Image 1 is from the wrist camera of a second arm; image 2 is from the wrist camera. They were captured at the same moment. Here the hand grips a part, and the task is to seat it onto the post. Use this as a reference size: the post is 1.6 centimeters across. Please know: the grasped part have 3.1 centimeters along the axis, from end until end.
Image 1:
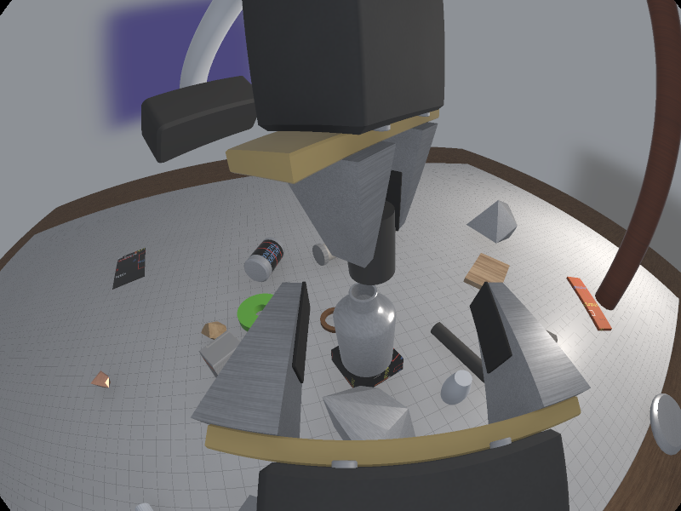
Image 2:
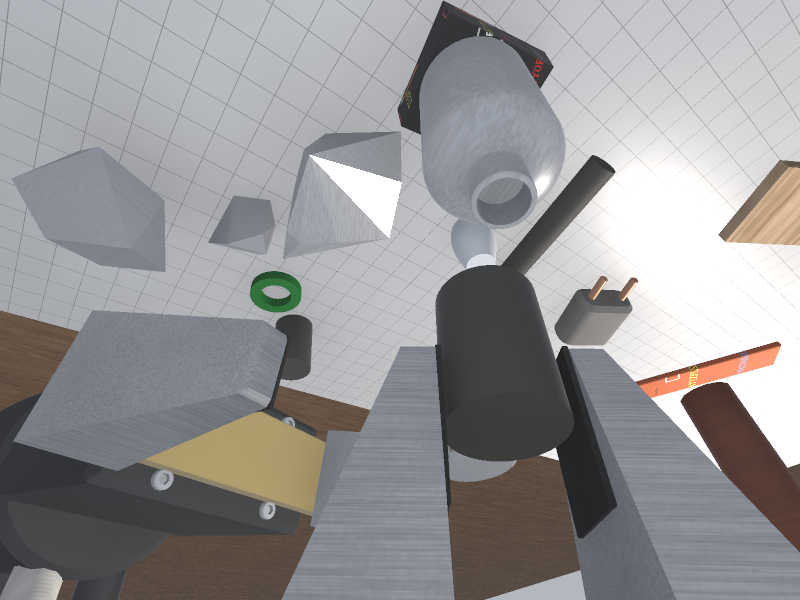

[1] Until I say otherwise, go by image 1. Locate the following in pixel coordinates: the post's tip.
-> (363, 291)
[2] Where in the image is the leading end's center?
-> (372, 269)
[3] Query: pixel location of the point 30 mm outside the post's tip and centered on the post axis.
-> (360, 246)
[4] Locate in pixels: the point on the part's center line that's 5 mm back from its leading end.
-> (371, 261)
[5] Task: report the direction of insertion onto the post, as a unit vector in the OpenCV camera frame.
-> [0.10, 0.79, 0.61]
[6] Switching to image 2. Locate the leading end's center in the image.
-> (484, 302)
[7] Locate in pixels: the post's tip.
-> (503, 202)
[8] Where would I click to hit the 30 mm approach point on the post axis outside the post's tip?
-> (528, 286)
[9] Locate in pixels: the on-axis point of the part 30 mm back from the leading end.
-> (506, 426)
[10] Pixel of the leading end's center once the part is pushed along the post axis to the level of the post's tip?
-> (472, 235)
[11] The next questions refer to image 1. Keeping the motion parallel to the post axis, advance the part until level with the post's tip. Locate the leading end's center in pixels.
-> (373, 305)
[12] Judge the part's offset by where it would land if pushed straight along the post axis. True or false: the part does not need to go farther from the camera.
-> False
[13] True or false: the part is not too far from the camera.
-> True
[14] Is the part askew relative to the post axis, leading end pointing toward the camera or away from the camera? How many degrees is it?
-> 0°
